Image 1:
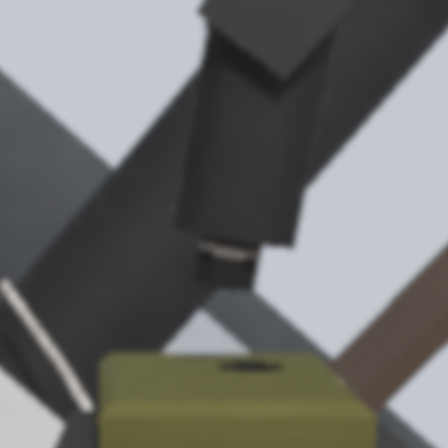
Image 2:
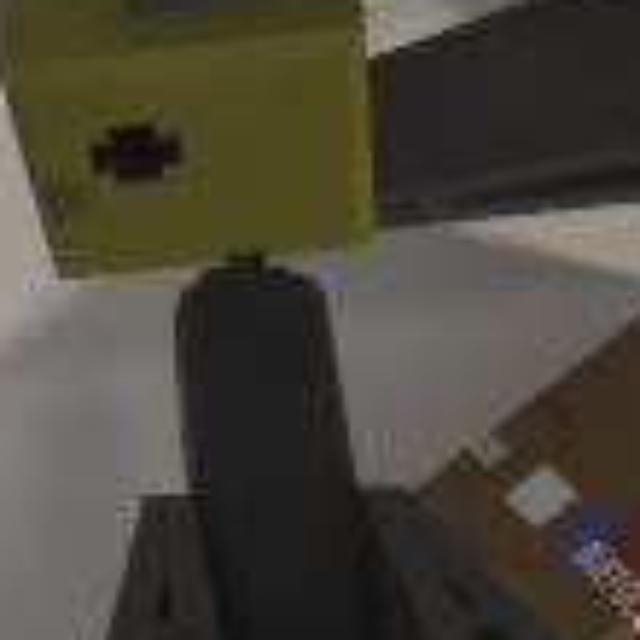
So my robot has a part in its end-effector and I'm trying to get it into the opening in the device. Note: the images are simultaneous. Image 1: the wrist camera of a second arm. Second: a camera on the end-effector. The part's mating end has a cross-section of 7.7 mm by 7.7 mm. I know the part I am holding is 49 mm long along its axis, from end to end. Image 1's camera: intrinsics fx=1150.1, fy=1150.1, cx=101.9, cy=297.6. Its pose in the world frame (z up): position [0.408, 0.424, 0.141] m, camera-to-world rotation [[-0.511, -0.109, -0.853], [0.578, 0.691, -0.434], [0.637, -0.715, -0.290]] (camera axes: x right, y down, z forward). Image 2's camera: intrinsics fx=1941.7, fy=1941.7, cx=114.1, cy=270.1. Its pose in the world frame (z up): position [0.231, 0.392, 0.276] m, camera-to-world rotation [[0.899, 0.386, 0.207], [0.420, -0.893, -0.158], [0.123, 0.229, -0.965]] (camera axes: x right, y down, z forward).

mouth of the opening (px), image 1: x=250, y=366
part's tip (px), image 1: x=224, y=285
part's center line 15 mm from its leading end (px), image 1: x=246, y=166
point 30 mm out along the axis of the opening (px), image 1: x=254, y=140
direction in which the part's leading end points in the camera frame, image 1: [-0.16, 0.97, 0.17]
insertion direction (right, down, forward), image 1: [0.00, 0.99, 0.14]
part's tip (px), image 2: x=243, y=280
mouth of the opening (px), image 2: x=135, y=154
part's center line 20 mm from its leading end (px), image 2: x=265, y=454
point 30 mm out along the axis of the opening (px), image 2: x=151, y=438
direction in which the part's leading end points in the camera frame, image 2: [-0.04, -0.71, 0.70]
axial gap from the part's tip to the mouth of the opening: 12.1 mm
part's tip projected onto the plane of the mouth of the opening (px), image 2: x=233, y=174
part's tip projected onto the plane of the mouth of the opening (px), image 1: x=222, y=379
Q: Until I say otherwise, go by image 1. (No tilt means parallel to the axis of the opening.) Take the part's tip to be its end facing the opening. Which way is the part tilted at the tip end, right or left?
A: Left
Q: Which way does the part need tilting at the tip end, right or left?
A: Right
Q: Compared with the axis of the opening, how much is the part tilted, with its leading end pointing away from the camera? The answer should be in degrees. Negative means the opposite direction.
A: +0.6
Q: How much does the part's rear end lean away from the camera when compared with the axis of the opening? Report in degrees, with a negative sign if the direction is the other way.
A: -0.6
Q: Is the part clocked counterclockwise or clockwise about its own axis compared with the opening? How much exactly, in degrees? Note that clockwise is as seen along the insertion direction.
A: 7.8° clockwise
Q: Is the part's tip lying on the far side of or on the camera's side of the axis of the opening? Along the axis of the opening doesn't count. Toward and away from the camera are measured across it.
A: camera's side
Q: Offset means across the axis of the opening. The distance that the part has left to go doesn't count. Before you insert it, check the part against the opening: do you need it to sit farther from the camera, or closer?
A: Farther
